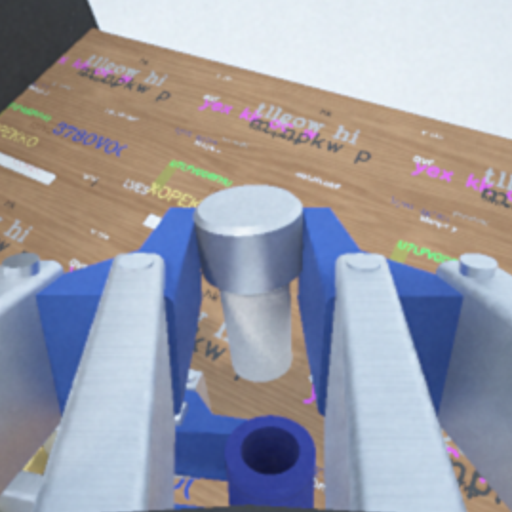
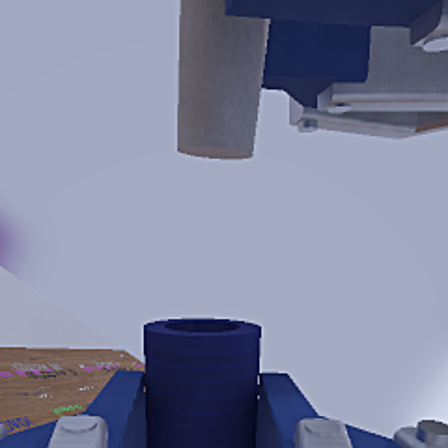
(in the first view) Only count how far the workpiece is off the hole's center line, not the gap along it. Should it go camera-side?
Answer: No.

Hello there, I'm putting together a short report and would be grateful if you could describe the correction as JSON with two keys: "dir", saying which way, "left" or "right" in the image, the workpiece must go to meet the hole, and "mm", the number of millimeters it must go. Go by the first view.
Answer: {"dir": "right", "mm": 1.4}

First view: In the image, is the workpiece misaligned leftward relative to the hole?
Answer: Yes

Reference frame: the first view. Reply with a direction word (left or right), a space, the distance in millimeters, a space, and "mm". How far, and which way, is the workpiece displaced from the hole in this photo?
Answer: left 1.4 mm

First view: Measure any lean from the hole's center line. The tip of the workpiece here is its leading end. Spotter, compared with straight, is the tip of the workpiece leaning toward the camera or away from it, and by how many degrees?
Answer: Away from the camera, 3°

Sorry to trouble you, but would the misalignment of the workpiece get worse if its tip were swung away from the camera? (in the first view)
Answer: Yes

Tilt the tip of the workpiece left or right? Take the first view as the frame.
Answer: Left

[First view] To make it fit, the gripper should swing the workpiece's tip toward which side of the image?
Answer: Left

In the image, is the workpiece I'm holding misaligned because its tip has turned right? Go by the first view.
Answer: Yes
